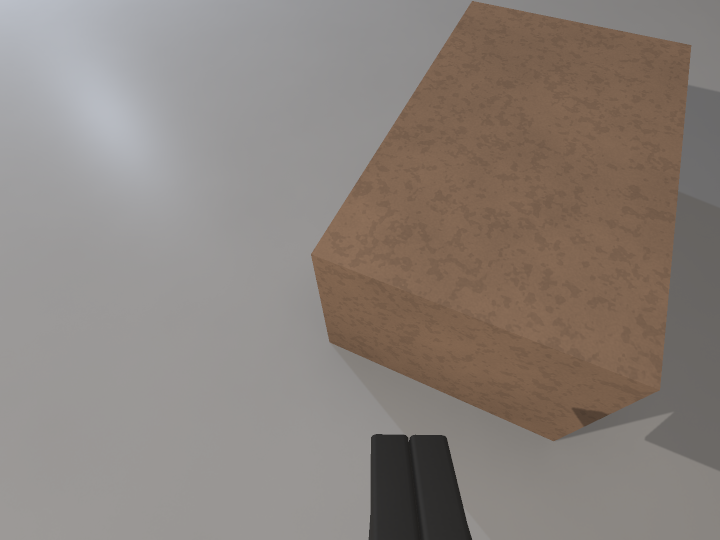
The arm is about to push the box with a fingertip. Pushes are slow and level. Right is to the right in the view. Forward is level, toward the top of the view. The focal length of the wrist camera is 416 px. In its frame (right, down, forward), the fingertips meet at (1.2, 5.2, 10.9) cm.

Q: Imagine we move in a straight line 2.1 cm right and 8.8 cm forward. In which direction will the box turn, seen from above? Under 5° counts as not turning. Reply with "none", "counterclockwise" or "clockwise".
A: clockwise
